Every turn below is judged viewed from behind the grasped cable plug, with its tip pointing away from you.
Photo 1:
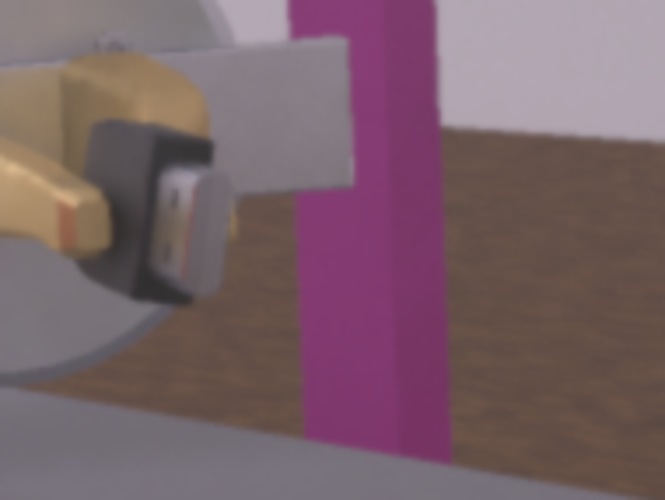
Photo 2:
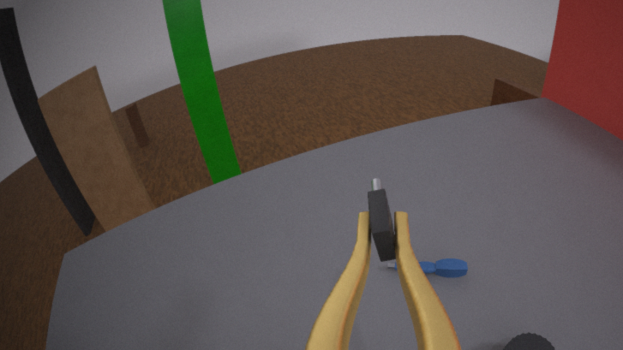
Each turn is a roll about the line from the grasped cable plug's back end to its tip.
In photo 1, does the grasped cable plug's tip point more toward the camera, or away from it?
toward
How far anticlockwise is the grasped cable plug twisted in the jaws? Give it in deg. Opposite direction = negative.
11
